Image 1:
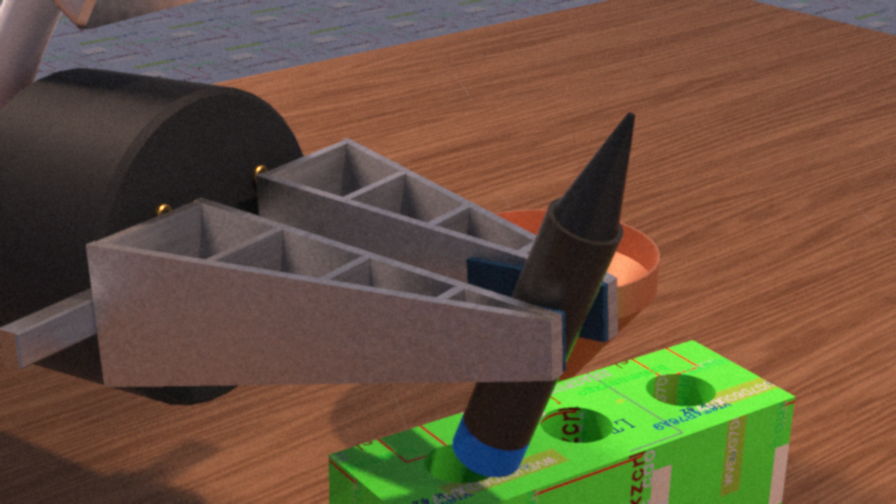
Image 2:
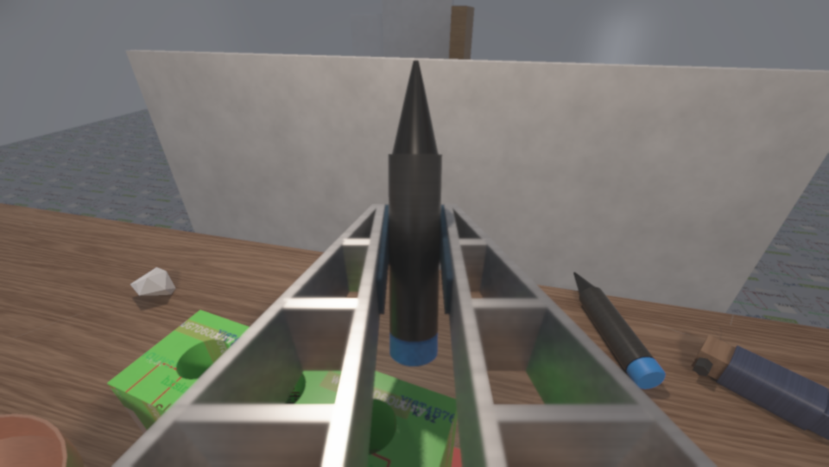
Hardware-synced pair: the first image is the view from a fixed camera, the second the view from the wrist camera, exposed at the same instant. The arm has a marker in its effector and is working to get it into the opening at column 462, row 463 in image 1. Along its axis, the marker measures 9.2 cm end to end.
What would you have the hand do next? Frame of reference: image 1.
Swing the marker's top 16.2° left and 11.0° to the far side, pivoting on its leading end. Shift the marker 5 mm left and 21 mm to the far side. Then guide it straight in.
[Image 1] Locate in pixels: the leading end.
(485, 454)
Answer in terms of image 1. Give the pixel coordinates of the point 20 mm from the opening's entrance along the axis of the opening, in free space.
(464, 389)
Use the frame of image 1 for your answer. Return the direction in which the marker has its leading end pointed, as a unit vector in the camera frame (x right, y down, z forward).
[-0.29, 0.79, 0.54]
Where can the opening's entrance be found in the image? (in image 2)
(368, 424)
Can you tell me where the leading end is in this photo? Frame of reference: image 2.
(413, 354)
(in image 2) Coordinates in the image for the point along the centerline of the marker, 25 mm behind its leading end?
(414, 284)
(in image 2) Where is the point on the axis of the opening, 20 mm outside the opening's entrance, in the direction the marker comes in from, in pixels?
(363, 385)
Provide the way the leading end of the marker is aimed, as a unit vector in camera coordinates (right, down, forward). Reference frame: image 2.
[-0.01, 0.98, 0.21]
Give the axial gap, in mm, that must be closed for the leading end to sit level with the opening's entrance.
15 mm
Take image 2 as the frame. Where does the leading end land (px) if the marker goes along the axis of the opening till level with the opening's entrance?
(413, 381)
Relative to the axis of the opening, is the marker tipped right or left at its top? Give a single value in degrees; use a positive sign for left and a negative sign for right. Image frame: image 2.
-2.2
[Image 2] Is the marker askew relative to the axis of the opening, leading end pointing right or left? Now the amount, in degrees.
left, 2.2°
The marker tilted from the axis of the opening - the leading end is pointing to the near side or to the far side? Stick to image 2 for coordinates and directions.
near side
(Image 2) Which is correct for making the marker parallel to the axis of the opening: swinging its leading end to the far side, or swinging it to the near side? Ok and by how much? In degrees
far side, 19.4°
